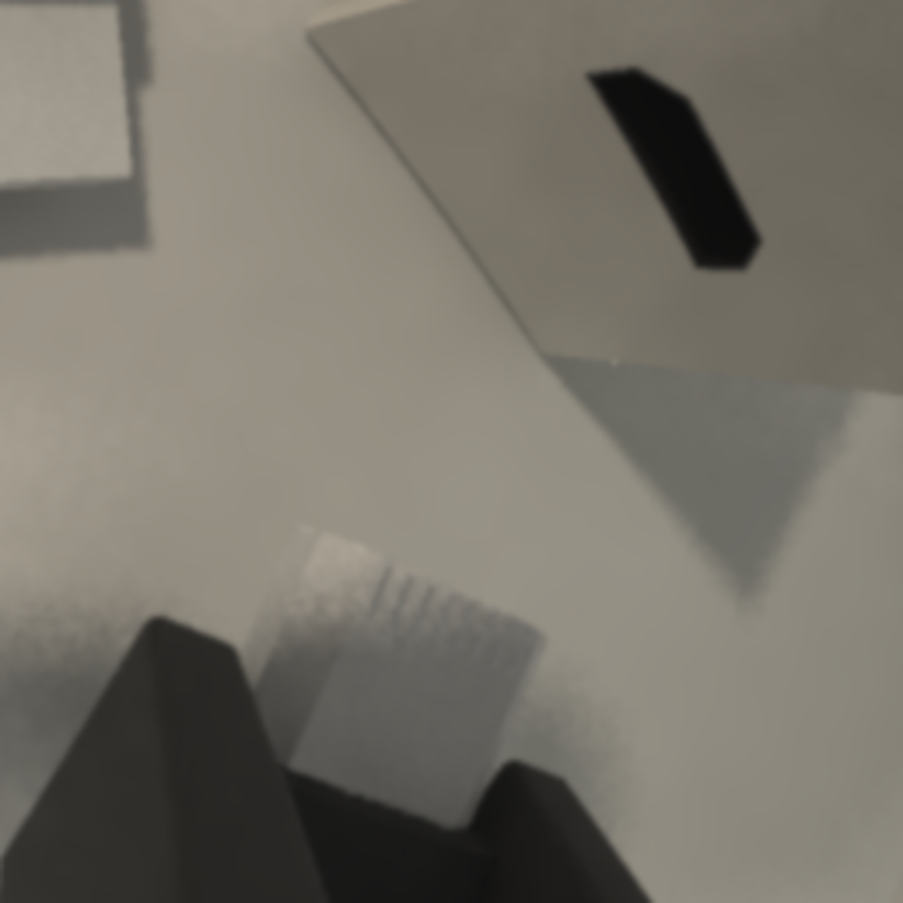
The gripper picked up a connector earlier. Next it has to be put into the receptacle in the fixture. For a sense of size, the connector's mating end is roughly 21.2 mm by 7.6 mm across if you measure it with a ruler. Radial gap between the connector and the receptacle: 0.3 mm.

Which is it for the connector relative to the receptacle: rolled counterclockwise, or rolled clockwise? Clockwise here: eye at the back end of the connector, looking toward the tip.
counterclockwise
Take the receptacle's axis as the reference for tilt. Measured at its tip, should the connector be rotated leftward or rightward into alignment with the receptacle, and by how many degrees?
Rightward, 12.8°
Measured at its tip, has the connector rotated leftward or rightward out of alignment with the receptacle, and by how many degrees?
Leftward, 12.8°
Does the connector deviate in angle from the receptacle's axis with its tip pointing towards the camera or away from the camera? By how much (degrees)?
11.9° towards
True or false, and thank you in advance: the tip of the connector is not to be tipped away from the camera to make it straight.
False
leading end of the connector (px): x=438, y=585
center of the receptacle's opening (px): x=686, y=174
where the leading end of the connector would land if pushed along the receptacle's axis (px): x=685, y=173
